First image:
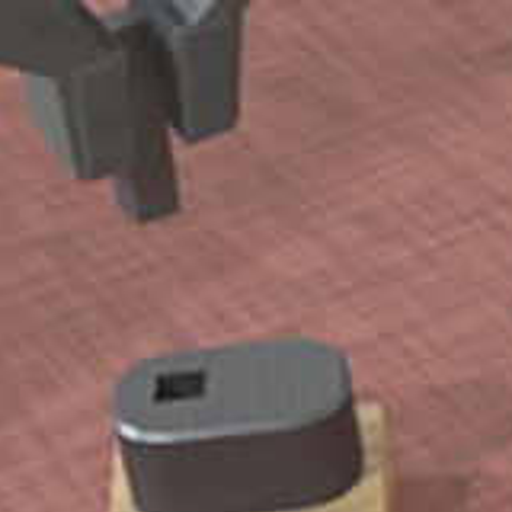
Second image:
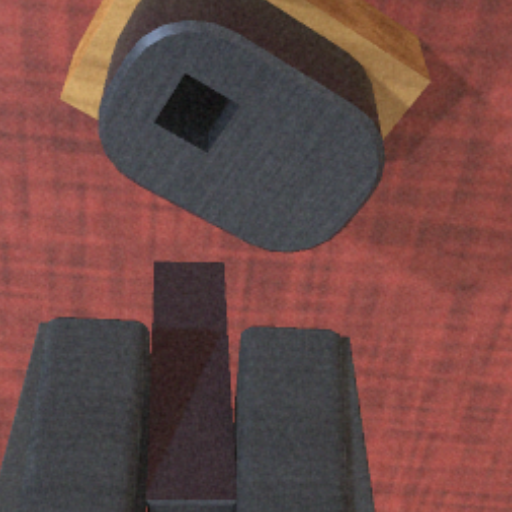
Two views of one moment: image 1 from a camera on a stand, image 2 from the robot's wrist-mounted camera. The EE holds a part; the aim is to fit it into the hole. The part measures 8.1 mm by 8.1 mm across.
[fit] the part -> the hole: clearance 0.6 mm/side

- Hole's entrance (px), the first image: (180, 386)
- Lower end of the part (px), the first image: (150, 210)
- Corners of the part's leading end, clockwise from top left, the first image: (118, 208), (160, 194), (182, 213), (140, 227)
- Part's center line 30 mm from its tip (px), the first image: (124, 52)
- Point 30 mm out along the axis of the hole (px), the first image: (148, 243)
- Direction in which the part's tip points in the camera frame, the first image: [0.00, 0.78, 0.62]
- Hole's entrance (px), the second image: (196, 114)
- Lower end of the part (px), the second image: (188, 288)
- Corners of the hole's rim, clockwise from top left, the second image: (185, 72), (240, 105), (207, 152), (153, 122)
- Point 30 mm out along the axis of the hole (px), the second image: (186, 232)
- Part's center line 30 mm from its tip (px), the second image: (190, 479)
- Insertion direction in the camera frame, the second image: [0.01, -0.67, 0.74]
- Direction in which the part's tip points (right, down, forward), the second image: [-0.05, -0.67, 0.74]
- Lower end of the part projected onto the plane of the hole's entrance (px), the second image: (200, 130)
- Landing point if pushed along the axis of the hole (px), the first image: (190, 390)
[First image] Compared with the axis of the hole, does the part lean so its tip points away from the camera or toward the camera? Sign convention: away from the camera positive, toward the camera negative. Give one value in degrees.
-1
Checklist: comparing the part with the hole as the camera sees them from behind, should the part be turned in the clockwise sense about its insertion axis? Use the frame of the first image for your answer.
Yes
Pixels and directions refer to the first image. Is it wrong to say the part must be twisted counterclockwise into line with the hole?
Yes
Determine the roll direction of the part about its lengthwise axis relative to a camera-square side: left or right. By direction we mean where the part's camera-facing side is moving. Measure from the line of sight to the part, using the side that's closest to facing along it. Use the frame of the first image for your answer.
Right
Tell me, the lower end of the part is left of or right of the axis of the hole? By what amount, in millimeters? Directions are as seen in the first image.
Right, 1.6 mm
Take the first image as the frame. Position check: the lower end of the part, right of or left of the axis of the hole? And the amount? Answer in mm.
Right, 1.6 mm
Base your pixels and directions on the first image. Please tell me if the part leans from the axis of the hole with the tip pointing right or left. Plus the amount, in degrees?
Left, 3 deg
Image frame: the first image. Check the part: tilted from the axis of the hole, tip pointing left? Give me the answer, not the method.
Yes
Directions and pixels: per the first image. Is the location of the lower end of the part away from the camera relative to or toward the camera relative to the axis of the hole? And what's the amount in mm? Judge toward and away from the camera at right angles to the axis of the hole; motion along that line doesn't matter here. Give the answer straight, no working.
Toward, 2.2 mm
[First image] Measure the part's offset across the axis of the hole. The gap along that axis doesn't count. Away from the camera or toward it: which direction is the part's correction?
Away from the camera.
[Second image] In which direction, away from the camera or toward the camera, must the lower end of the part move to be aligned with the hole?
Toward
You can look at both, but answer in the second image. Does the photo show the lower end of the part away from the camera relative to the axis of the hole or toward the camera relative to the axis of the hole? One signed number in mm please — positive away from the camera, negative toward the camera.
2.5
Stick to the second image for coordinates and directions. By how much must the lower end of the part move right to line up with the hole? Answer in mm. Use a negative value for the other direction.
-0.8
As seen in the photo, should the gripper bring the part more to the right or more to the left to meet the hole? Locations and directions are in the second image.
It should bring it more to the left.
